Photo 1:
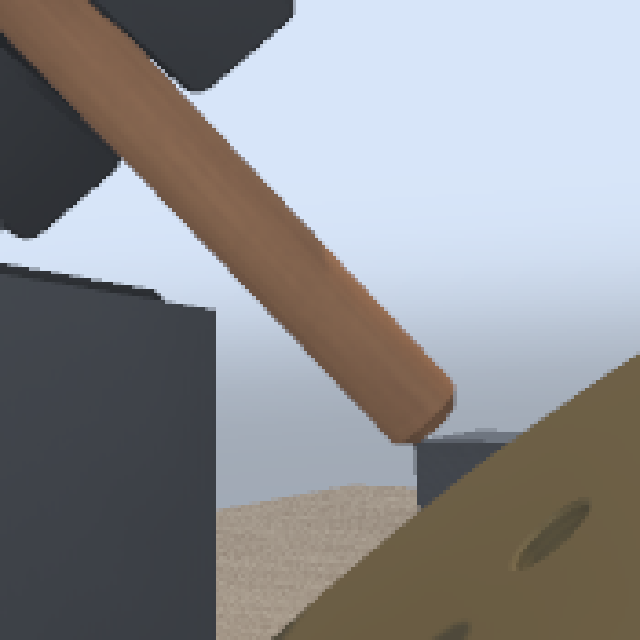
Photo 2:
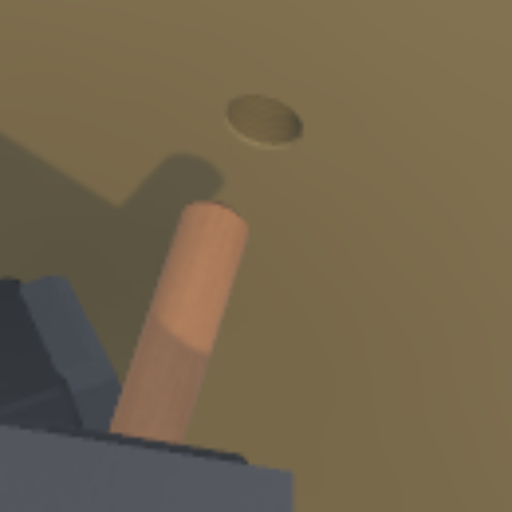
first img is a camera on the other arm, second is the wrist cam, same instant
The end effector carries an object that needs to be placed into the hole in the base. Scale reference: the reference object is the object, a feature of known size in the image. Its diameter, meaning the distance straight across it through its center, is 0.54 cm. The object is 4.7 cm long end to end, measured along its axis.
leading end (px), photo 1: [433, 424]
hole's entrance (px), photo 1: [550, 534]
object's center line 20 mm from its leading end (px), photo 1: [214, 192]
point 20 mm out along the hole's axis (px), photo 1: [345, 299]
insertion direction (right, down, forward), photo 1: [0.64, 0.73, 0.23]
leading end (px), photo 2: [217, 215]
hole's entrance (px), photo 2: [263, 123]
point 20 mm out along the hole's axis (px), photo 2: [210, 325]
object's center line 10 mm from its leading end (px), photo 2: [184, 318]
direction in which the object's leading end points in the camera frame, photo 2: [0.20, -0.88, 0.44]
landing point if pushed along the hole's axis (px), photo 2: [244, 115]
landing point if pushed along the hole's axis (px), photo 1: [535, 540]

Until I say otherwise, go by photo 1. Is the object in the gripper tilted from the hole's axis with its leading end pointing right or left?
right

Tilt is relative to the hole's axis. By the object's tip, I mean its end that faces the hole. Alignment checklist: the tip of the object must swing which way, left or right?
left

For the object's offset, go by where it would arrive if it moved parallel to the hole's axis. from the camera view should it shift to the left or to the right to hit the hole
to the right

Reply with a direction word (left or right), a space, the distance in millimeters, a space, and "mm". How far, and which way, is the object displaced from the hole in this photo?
left 1.0 mm

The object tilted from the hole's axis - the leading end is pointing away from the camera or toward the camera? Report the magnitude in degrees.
toward, 1 deg
